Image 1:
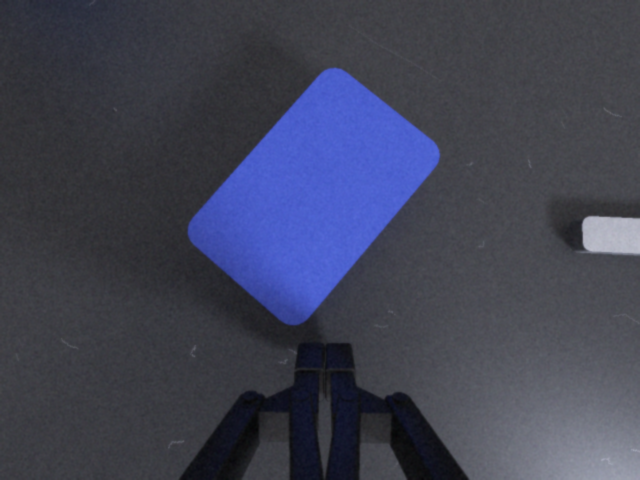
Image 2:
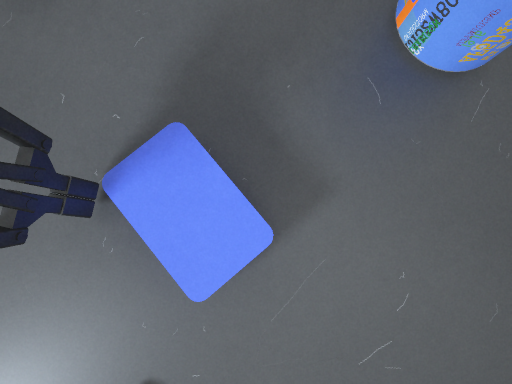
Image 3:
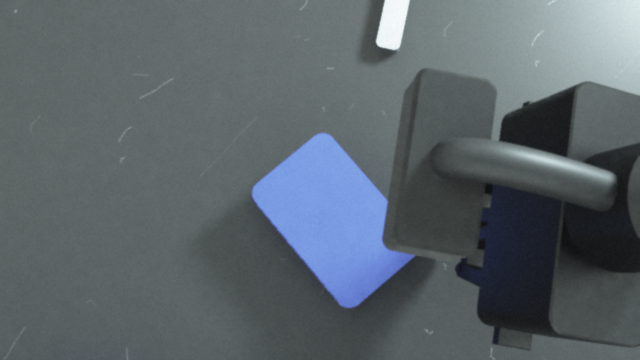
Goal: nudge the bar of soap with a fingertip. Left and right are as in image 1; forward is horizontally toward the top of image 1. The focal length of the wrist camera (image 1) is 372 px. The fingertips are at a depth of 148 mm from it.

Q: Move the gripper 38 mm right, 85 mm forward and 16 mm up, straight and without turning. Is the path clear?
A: No

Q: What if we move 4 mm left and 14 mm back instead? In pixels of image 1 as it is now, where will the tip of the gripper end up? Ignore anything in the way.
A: (314, 394)
